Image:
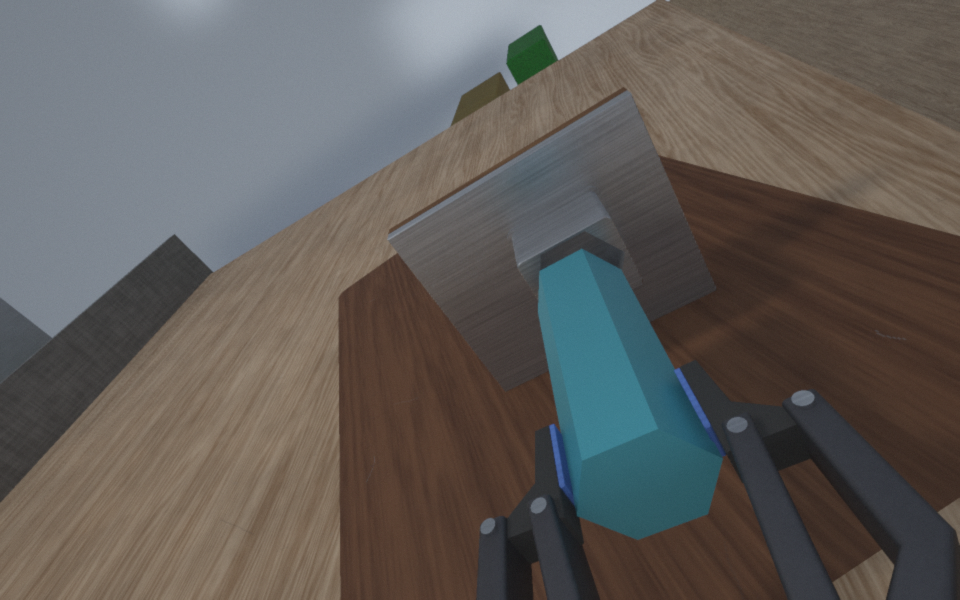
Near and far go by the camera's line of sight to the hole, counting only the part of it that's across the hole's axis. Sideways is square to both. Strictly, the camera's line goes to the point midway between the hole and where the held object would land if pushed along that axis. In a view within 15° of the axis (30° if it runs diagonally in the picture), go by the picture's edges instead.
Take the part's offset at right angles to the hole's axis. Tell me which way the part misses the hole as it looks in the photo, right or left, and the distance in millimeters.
Left, 3.5 millimeters
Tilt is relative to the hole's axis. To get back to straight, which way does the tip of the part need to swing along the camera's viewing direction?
Toward the camera
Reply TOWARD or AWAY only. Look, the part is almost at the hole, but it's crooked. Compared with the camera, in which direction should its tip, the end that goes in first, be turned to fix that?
TOWARD
